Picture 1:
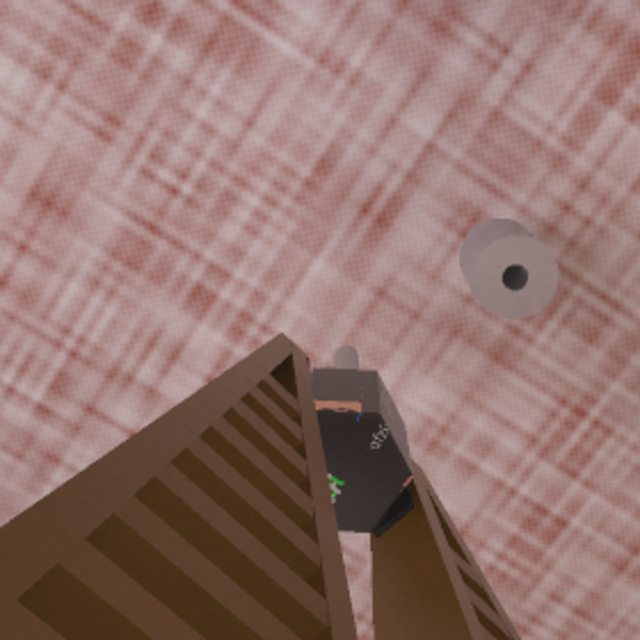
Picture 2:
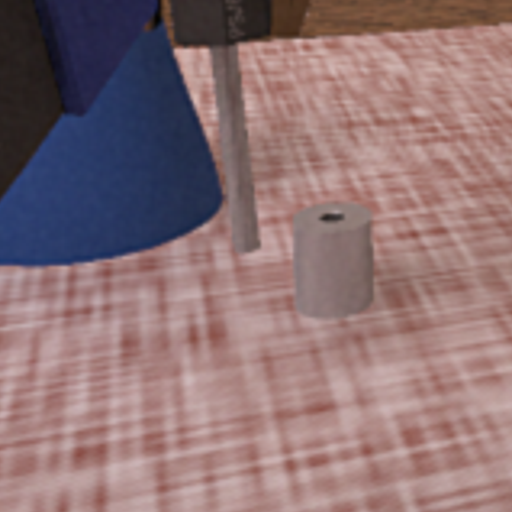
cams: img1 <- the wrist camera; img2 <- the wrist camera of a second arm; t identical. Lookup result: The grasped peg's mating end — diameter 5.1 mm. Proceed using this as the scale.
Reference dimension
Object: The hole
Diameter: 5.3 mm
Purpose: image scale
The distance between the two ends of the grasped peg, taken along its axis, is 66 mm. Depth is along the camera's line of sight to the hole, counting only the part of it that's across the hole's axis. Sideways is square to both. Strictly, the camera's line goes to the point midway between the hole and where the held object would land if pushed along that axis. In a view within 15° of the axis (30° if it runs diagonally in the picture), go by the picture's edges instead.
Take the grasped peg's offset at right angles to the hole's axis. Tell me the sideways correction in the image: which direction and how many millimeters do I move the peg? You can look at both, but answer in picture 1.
Right, 37 mm
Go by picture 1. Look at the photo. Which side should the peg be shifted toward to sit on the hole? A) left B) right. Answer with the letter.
B
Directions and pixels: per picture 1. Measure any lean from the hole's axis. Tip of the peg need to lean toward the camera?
Yes
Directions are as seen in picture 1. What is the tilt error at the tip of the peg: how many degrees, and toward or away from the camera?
5° away from the camera
